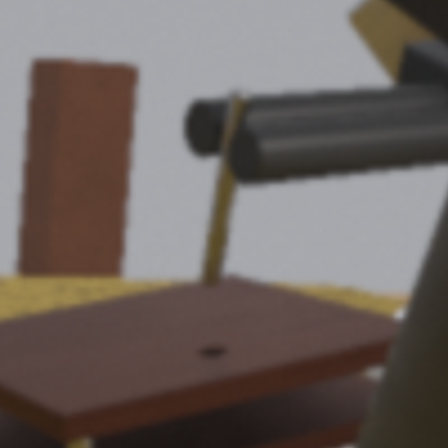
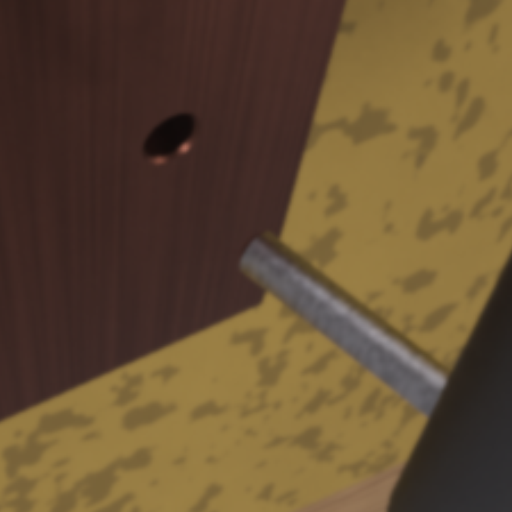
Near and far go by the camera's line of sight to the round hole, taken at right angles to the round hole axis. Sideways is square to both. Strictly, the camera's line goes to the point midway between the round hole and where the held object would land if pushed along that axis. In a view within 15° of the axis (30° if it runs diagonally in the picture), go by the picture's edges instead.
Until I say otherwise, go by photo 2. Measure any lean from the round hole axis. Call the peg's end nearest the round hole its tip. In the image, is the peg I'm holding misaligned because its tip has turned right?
No
